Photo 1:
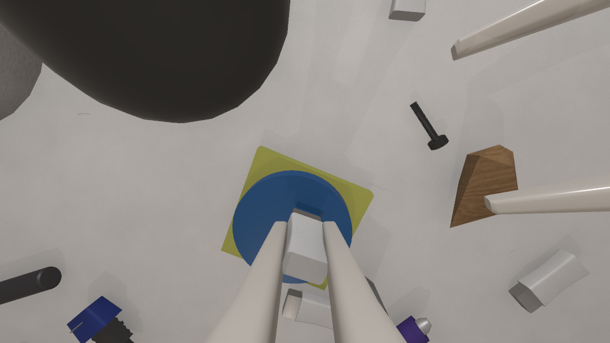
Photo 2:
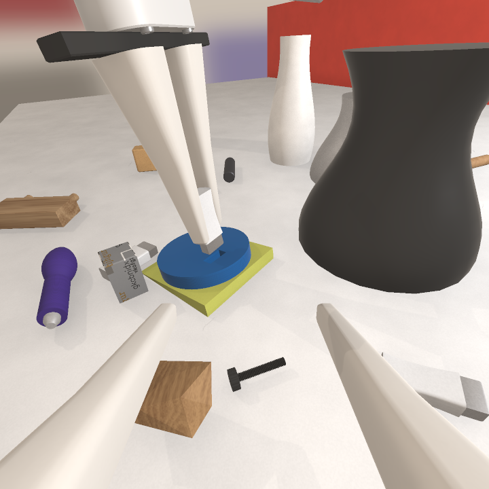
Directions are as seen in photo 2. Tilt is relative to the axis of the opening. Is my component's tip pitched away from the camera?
Yes.

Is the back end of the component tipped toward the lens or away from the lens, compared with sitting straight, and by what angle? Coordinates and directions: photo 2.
Toward the lens, 2°

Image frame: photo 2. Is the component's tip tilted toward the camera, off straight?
No.

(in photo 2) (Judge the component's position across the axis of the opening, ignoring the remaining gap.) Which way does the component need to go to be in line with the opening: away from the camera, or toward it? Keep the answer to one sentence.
It needs to go toward the camera.

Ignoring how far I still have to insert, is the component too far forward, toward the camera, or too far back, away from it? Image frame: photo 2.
It's too far back.

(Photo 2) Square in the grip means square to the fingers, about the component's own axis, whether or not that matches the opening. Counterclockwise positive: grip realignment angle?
+21°

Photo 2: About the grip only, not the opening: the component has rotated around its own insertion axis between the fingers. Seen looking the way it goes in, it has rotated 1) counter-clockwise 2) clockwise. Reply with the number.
2

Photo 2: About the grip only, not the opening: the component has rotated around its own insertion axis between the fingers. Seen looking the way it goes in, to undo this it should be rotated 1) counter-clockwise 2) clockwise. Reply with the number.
1

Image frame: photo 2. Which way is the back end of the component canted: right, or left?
It's canted left.

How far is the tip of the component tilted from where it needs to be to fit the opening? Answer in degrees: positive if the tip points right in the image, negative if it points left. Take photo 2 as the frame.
+2°
